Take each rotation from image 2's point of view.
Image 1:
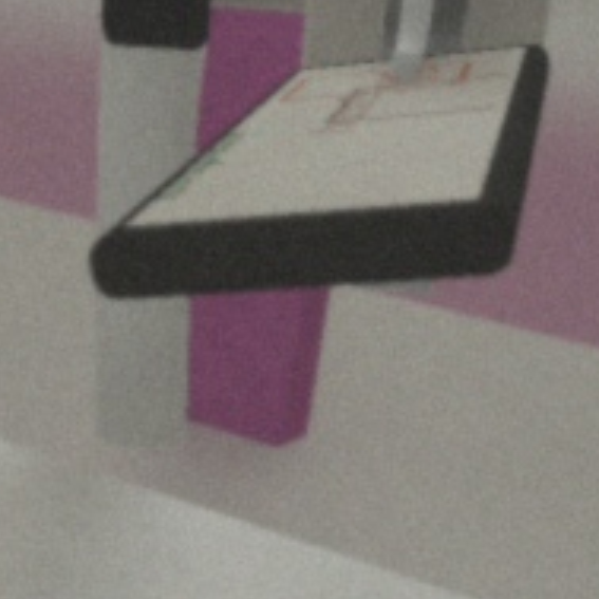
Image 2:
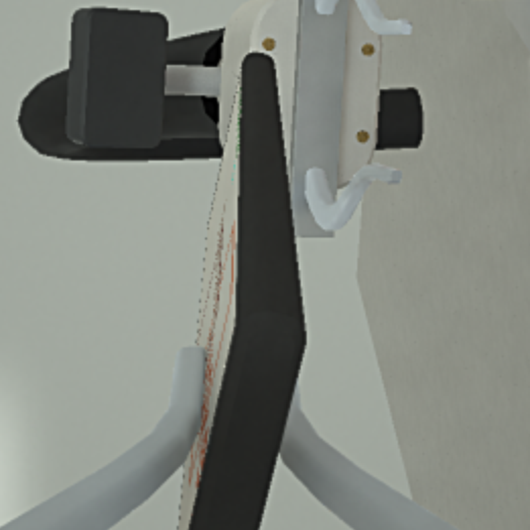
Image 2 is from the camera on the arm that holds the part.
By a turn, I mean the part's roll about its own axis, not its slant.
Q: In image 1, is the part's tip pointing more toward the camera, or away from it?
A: Toward
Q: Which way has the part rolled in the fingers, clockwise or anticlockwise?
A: Clockwise
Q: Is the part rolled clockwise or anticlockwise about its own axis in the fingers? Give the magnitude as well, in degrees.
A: 10.7° clockwise
